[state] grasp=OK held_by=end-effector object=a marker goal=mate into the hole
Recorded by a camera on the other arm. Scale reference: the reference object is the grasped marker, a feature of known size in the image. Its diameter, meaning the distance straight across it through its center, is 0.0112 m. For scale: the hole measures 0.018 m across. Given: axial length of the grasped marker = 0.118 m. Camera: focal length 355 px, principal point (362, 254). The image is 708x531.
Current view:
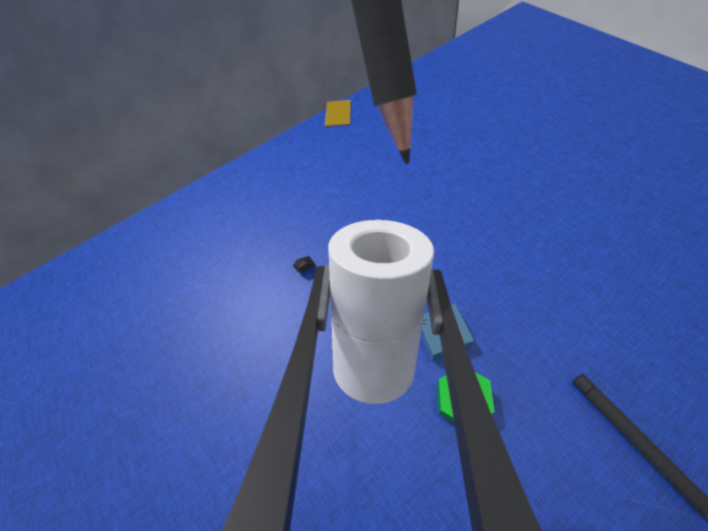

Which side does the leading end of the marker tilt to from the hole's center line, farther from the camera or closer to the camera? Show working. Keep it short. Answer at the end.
If it were straight, the marker would be seen about 70° from end-on
It's seen about 79° from end-on
Its tail end leans 79 - 70 = 9° farther from the camera, so its leading end points closer to the camera
Answer: Closer
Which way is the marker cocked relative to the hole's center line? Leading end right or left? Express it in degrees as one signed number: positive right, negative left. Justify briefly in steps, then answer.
Leading end at (407, 164)
30 mm back along its center line: (383, 40)
If it were straight, that would be at (419, 35)
The difference has a component of 35.4 px left
At about 4.3 px/mm, that's 35.4 / 4.3 = 8.2 mm
Its tail end leans asin(8.2 / 30) = 16° that way, so its leading end points right
Answer: 16
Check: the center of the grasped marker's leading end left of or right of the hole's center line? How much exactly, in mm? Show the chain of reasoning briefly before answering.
Leading end at (407, 164), hole at (381, 244)
Gap along the axis ≈ 24.8 mm
Pushed straight in, it lands at (399, 240)
Its miss has a component of 18.3 px right
Scale that way ≈ 3.23 px/mm
Offset = 18.3 / 3.23 = 5.7 mm
Answer: Right, 5.7 mm
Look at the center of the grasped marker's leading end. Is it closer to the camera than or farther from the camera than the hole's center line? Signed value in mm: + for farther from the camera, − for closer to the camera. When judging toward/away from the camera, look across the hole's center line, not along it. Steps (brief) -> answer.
Leading end at (407, 164), hole at (381, 244)
Gap along the axis ≈ 24.8 mm
Pushed straight in, it lands at (399, 240)
Its miss has a component of 5.7 px farther from the camera
Scale that way ≈ 1.72 px/mm
Offset = 5.7 / 1.72 = 3.3 mm
Answer: 3.3
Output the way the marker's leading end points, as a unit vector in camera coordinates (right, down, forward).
[0.24, 0.88, 0.40]
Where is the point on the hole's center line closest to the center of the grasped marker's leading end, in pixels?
(386, 167)
